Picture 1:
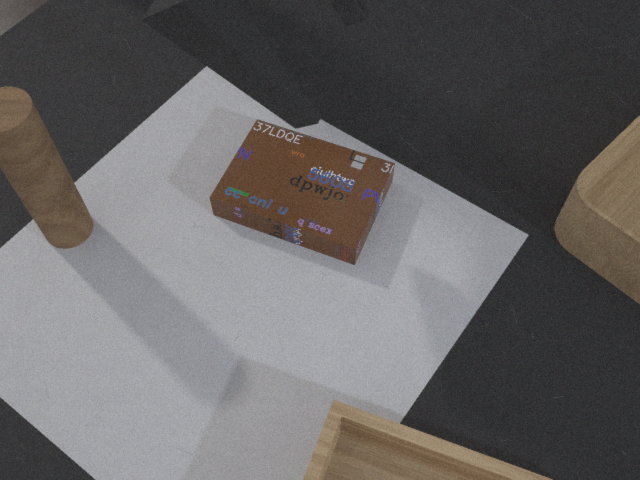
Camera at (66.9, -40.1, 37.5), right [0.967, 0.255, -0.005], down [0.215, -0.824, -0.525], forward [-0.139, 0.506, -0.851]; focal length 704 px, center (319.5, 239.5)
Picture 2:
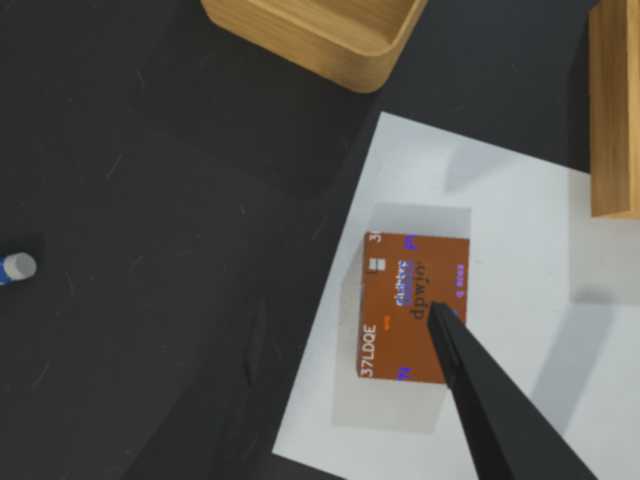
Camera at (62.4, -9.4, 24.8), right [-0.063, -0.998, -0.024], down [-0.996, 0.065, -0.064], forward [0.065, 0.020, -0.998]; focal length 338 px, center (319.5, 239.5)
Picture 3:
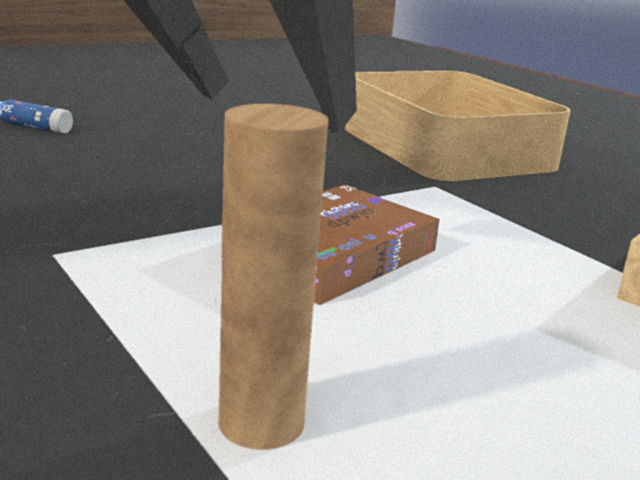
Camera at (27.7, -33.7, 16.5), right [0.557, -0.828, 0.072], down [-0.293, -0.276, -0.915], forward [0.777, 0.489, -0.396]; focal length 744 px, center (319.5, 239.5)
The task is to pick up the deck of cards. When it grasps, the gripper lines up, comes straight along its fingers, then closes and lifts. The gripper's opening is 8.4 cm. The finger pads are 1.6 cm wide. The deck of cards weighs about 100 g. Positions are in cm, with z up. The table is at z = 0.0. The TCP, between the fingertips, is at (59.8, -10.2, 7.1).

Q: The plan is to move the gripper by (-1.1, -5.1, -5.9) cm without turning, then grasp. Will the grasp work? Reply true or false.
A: true

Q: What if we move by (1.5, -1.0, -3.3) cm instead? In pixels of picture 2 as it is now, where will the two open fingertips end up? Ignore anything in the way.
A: (291, 276) and (427, 278)

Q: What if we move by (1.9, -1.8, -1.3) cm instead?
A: (300, 271) and (451, 273)
